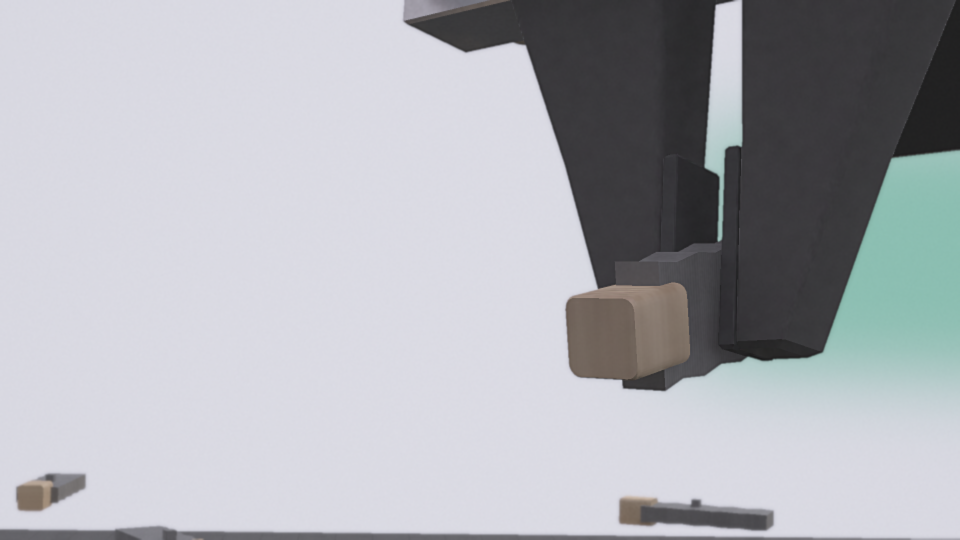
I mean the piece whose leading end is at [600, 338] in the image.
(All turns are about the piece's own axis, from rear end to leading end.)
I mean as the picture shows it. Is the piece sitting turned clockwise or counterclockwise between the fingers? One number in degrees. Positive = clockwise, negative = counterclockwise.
5
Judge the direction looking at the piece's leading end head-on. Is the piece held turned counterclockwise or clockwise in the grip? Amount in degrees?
Clockwise, 5°
